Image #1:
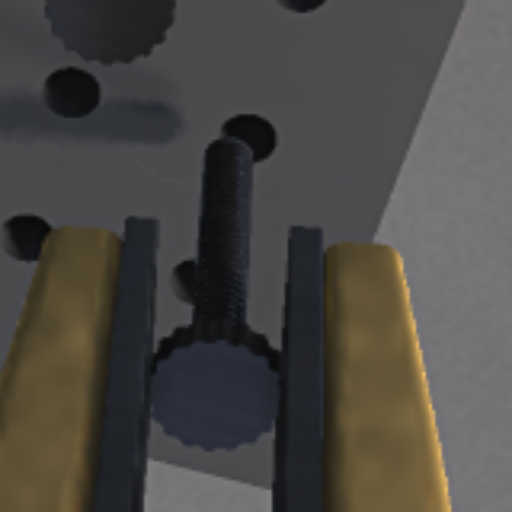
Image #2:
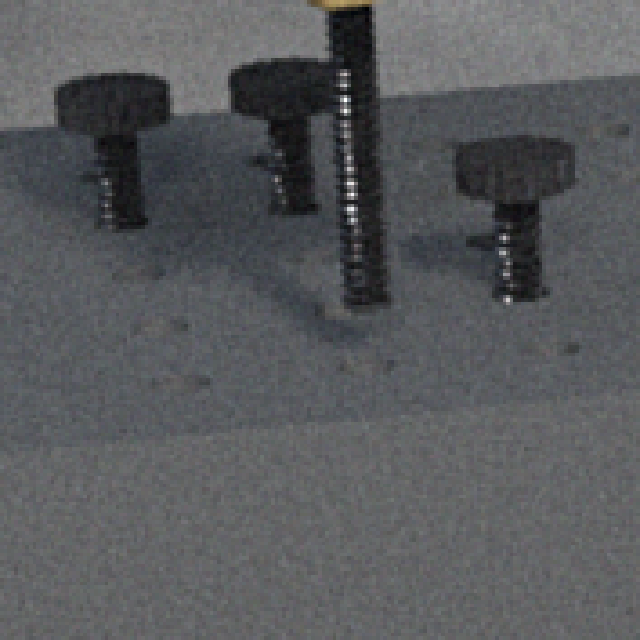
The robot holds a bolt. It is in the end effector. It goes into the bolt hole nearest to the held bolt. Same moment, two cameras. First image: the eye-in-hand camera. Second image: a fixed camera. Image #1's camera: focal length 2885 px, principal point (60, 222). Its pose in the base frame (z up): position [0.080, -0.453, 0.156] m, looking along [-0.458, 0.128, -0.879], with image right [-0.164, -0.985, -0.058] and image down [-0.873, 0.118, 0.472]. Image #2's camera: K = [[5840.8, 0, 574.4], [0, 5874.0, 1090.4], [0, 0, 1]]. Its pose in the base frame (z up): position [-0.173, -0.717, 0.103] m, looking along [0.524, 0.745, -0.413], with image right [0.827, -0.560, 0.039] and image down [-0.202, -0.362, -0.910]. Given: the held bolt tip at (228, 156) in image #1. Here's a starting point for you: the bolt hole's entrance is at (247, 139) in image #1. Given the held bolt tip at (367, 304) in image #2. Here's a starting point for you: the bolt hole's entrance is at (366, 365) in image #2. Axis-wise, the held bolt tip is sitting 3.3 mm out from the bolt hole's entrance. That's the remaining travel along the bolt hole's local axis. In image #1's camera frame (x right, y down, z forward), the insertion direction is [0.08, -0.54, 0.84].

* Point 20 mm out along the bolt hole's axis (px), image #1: (238, 328)
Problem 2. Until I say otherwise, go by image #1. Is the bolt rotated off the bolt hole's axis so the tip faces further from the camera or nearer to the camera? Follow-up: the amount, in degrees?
0.0°
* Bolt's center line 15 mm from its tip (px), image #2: (352, 49)
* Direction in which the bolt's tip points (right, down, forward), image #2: [0.04, 0.90, 0.43]
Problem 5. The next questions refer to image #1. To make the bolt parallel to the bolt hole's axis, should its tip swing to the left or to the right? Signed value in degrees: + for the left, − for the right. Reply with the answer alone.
0.0
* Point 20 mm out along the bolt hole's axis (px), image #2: (346, 25)
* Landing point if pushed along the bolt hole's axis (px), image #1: (230, 128)
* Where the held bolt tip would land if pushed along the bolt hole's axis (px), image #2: (370, 359)
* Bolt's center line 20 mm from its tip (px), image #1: (217, 352)
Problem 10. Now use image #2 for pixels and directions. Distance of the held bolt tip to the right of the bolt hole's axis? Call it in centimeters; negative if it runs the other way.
0.0
